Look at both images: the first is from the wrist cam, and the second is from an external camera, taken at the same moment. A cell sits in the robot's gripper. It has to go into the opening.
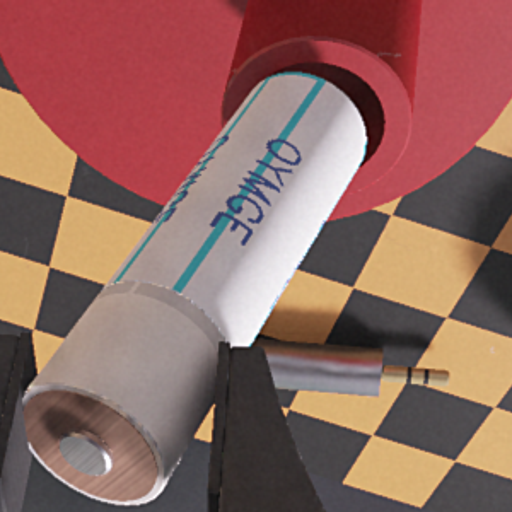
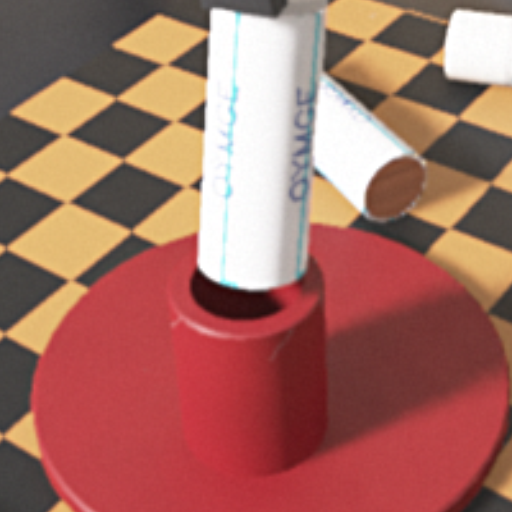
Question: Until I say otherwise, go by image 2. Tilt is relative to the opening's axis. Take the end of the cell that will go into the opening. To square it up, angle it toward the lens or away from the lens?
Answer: Away from the lens
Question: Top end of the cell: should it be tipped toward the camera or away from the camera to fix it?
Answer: toward
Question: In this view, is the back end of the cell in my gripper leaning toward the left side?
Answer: No
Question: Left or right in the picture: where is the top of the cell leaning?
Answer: Right
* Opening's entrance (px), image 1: (314, 123)
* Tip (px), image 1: (304, 129)
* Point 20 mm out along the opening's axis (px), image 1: (299, 211)
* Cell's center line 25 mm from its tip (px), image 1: (234, 233)
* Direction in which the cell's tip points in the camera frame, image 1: [0.43, -0.67, 0.60]
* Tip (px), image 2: (252, 264)
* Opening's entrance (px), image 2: (246, 281)
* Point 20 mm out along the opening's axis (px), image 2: (239, 189)
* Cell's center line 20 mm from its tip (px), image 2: (260, 157)
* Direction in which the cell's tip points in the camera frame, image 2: [-0.07, 0.94, 0.34]
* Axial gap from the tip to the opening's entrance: 3.2 mm
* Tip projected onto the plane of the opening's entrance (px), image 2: (253, 278)
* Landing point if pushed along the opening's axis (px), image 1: (306, 116)
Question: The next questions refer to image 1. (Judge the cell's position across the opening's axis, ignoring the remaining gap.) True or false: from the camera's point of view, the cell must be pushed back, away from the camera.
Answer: True
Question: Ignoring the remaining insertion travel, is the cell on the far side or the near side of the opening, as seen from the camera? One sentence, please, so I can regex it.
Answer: It is on the near side.
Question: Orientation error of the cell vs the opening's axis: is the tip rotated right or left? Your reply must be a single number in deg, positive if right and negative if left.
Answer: 15
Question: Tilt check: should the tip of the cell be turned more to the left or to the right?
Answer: left
